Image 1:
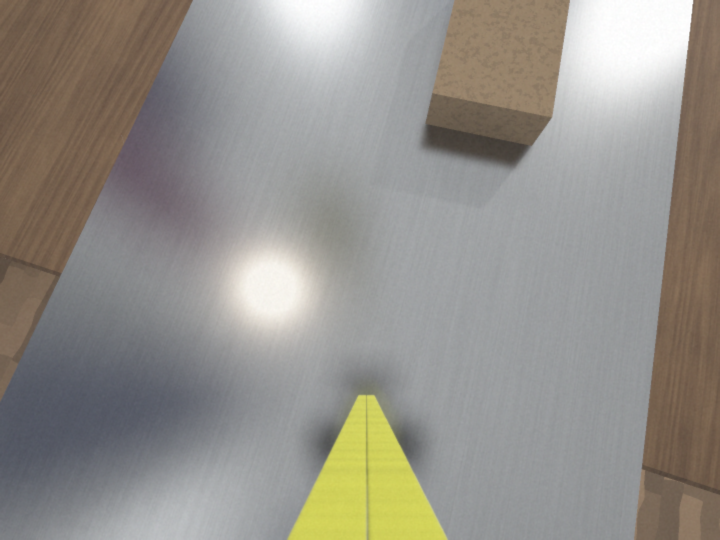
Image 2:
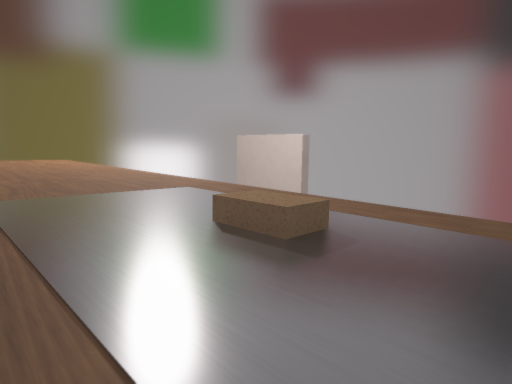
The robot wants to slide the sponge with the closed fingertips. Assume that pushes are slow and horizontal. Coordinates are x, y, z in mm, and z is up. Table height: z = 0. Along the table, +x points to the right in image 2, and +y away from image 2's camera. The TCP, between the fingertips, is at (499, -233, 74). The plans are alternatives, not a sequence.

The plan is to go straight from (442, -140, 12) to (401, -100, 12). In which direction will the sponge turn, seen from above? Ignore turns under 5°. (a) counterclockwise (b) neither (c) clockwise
b

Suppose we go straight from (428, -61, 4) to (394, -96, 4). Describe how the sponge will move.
It slides, and turns clockwise by about 30° (seen from above).

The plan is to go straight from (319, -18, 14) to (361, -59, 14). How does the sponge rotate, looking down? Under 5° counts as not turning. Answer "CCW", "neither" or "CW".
neither

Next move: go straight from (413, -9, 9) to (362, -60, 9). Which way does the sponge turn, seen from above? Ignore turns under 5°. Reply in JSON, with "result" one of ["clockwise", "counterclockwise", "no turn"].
{"result": "counterclockwise"}

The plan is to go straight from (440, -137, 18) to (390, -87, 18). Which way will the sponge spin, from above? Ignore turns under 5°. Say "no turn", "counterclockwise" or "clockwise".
no turn

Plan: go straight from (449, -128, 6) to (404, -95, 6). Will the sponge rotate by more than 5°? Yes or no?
No

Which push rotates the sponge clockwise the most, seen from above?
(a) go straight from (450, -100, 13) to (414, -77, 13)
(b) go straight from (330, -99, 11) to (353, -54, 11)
(b)

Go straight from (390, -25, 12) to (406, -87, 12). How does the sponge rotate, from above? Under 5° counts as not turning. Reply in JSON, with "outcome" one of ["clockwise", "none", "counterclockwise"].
{"outcome": "clockwise"}

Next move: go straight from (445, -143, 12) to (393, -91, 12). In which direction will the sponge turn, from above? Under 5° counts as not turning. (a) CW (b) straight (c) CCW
b

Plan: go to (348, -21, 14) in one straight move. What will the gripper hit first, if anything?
The sponge

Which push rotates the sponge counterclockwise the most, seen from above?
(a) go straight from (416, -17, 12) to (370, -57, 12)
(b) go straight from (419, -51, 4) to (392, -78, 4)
(a)

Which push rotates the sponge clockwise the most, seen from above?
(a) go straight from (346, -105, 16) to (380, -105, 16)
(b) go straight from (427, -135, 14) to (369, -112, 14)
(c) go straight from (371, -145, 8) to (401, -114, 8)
(b)
